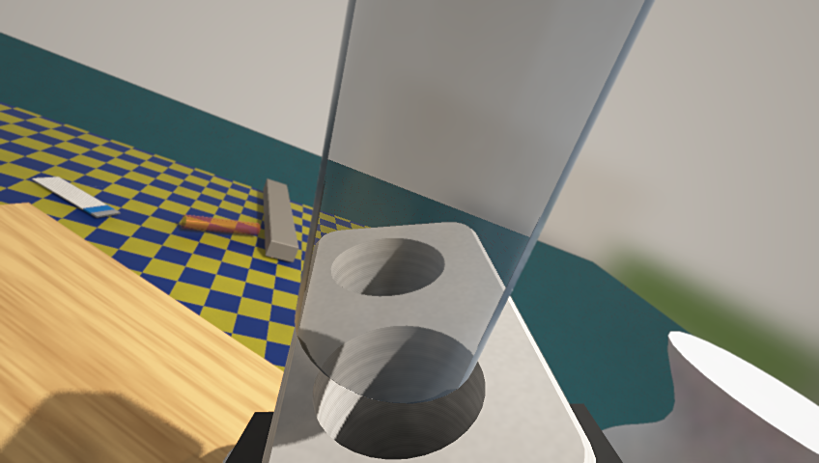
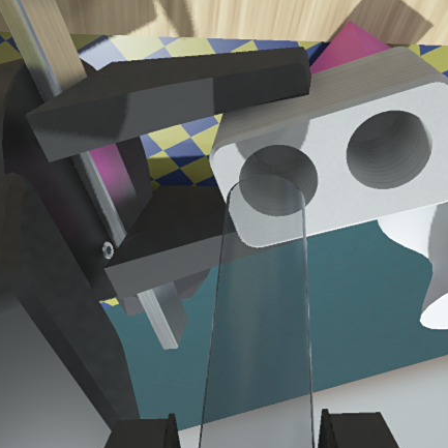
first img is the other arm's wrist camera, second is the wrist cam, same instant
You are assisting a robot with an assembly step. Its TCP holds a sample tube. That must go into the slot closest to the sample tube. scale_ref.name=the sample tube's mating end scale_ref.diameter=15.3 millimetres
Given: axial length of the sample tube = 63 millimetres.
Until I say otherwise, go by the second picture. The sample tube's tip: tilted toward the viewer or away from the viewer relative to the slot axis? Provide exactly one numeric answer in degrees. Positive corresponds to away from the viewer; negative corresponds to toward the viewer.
-18
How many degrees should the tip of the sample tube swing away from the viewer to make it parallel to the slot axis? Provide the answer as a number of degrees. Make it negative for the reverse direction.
18
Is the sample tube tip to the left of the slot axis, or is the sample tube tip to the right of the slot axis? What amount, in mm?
2.5 mm left
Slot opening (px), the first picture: [399, 380]
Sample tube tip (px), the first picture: [386, 331]
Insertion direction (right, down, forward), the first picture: [0.04, 0.90, 0.44]
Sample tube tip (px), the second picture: [265, 200]
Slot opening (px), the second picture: [278, 182]
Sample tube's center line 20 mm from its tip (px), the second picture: [262, 285]
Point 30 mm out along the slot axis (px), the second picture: [278, 267]
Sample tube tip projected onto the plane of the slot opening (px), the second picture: [266, 182]
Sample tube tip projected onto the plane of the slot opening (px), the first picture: [392, 400]
